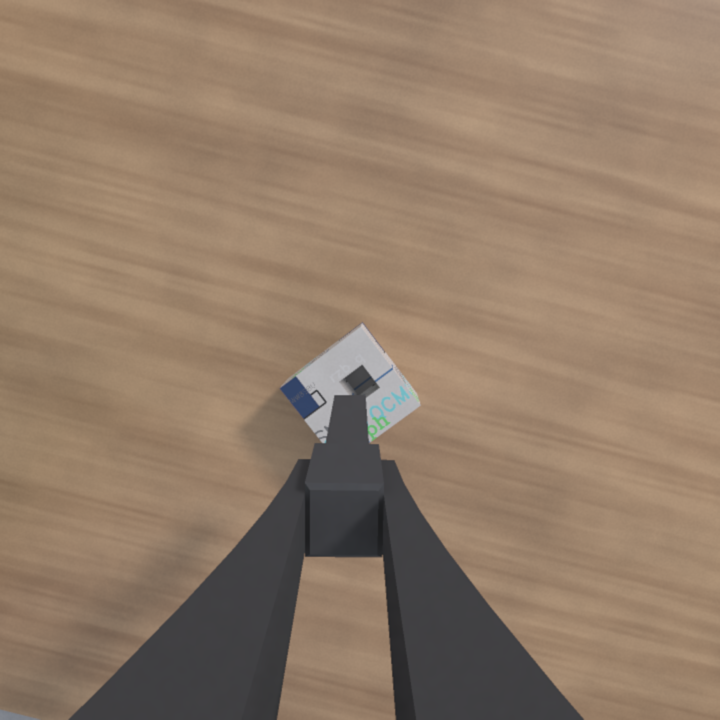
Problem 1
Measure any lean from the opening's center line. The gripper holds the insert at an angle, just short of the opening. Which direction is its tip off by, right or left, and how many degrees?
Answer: Left, 2 degrees
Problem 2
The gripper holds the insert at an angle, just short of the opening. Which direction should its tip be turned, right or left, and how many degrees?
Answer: Right, 2 degrees
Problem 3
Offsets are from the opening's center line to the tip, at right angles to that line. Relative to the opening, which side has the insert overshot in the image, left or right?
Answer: Left
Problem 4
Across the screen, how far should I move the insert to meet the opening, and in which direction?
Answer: 1.7 mm to the right
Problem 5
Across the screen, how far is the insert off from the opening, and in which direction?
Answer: 1.7 mm to the left
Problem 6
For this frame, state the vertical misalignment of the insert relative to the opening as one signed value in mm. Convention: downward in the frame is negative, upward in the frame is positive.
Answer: -0.8 mm
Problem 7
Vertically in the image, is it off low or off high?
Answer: Low
